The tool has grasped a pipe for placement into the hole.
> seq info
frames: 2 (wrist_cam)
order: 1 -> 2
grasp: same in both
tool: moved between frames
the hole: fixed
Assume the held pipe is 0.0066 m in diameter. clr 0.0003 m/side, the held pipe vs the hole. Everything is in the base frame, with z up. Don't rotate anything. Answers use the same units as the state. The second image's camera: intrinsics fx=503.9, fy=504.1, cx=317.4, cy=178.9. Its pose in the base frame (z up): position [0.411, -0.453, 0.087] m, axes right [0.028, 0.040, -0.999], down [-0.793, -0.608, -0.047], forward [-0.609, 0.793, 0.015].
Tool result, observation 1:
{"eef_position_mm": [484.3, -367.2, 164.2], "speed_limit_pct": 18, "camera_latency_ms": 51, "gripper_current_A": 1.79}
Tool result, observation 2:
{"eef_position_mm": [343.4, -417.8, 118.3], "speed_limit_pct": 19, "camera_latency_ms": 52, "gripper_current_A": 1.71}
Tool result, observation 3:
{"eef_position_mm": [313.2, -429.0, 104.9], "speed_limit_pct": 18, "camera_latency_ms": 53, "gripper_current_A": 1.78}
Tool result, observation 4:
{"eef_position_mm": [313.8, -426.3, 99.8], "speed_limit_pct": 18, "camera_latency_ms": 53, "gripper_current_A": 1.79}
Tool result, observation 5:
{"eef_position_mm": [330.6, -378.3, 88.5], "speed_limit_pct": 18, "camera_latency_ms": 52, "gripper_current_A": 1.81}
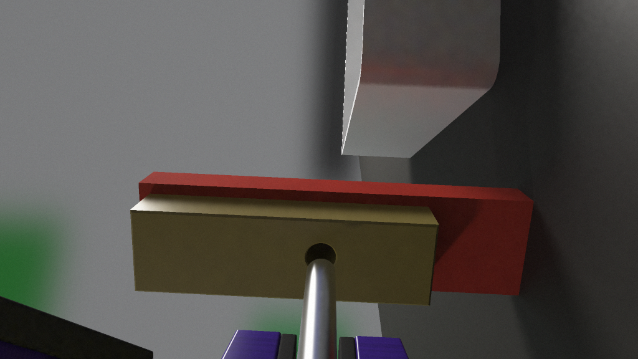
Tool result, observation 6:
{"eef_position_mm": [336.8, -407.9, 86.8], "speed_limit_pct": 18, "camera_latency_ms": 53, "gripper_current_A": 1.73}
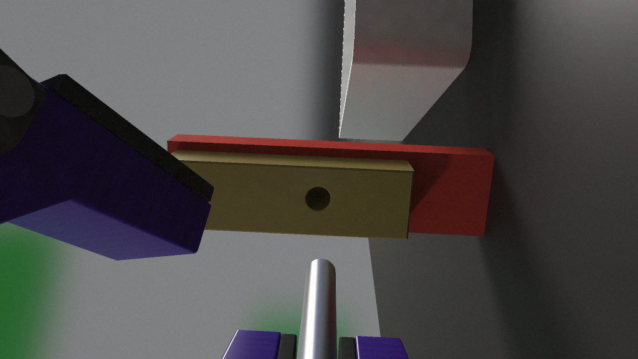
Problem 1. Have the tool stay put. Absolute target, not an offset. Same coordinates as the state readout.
[336.8, -407.9, 86.8]
